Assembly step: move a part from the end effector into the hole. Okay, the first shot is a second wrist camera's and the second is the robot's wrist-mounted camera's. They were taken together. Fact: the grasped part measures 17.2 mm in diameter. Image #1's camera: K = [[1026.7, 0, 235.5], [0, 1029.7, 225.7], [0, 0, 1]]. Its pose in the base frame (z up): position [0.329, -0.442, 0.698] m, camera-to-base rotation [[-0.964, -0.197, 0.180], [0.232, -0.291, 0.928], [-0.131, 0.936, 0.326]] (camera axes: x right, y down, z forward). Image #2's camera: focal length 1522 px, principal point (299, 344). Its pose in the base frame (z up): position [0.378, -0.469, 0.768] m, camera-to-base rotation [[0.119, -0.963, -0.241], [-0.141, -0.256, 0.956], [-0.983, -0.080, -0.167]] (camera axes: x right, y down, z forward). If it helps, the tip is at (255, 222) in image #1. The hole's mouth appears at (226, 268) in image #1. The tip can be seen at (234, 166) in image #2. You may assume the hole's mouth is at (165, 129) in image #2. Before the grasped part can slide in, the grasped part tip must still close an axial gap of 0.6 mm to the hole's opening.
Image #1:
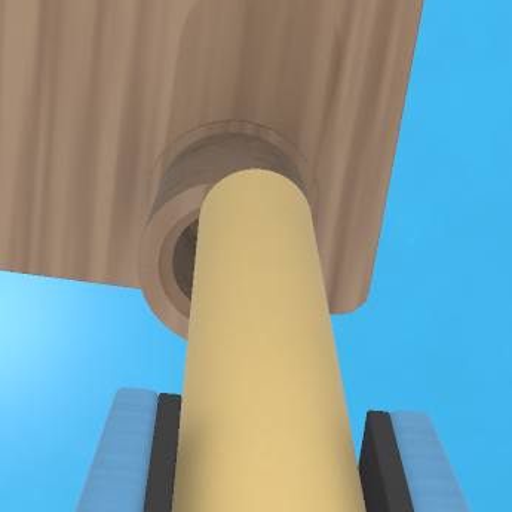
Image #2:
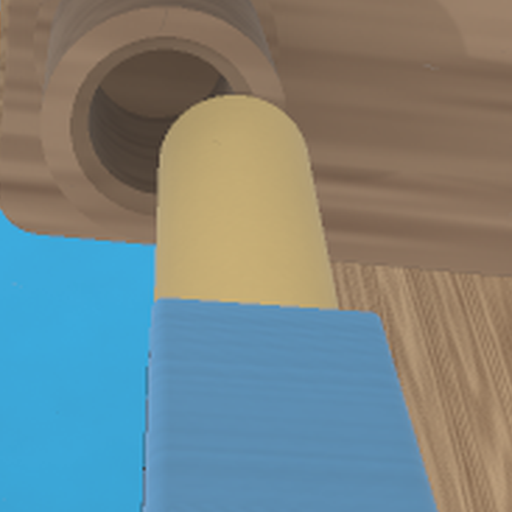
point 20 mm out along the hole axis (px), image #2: (172, 193)
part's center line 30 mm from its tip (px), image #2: (243, 281)
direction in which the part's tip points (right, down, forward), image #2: [-0.07, -0.47, 0.88]
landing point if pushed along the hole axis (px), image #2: (233, 164)
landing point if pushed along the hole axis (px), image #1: (255, 221)
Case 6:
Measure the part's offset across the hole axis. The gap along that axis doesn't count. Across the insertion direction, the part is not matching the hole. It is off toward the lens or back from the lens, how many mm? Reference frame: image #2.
Back from the lens, 5.5 mm.
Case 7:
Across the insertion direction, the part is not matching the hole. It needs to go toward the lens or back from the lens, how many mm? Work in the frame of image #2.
Toward the lens, 5.5 mm.
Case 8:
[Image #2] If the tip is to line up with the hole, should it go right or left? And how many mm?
left, 7.0 mm
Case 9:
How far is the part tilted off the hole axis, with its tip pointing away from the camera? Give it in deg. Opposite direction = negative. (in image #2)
-1
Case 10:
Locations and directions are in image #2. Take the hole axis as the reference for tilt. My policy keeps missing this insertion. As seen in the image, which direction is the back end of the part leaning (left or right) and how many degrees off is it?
Left, 3 degrees
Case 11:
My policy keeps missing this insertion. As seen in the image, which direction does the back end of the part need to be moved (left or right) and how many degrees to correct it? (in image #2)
Right, 3 degrees
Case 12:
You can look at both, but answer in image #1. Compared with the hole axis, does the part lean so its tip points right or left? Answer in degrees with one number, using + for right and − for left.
-2
